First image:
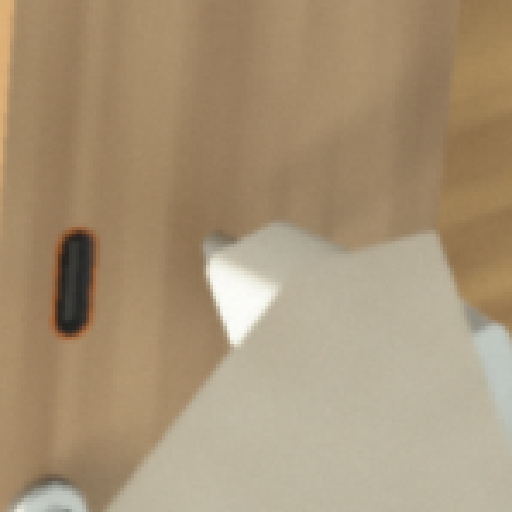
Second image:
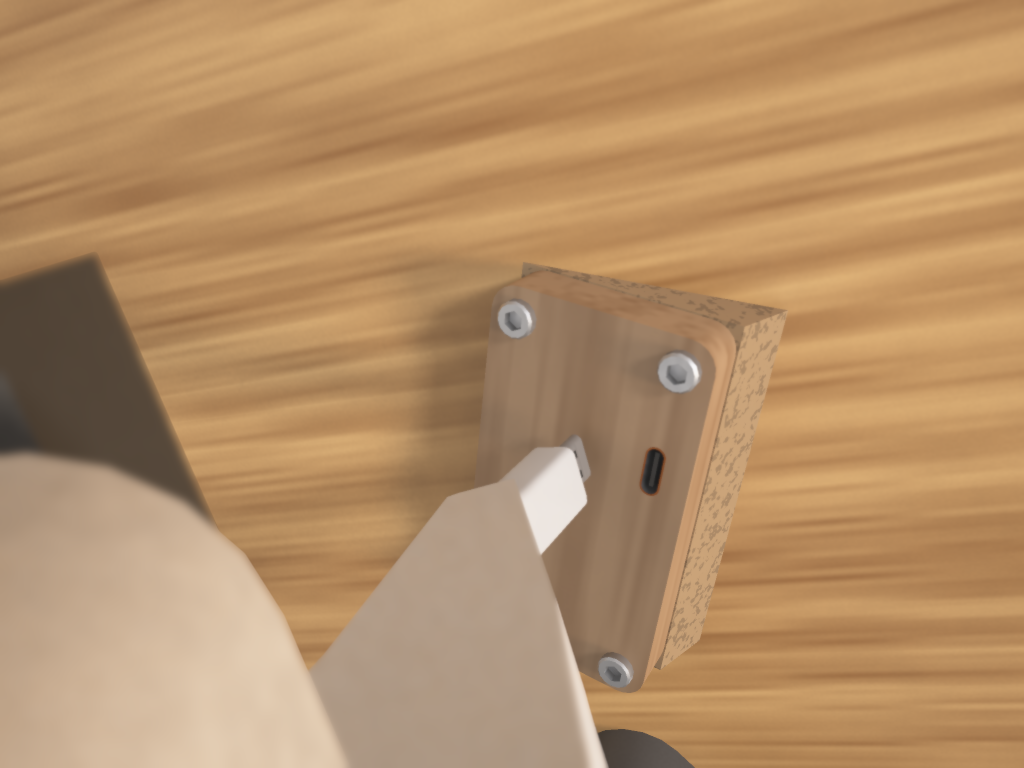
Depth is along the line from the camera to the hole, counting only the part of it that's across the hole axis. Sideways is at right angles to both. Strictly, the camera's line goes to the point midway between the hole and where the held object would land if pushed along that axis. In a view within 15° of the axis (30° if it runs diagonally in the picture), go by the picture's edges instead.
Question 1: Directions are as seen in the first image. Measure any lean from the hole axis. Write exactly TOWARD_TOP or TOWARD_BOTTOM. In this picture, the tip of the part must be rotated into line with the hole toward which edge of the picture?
TOWARD_TOP
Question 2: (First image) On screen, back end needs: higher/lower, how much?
Lower, 3°
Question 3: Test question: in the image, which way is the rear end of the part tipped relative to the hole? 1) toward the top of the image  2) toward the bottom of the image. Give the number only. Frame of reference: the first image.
1
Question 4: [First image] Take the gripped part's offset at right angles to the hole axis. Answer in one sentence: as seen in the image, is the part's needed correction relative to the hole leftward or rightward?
Its needed correction is leftward.
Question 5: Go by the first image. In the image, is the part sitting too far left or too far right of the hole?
Right
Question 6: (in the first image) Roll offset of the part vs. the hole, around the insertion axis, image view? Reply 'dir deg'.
ccw 24
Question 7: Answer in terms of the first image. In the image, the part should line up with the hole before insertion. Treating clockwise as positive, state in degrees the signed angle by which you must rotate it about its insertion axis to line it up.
+24°
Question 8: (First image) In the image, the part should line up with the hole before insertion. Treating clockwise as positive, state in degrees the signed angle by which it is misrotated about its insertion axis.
-24°
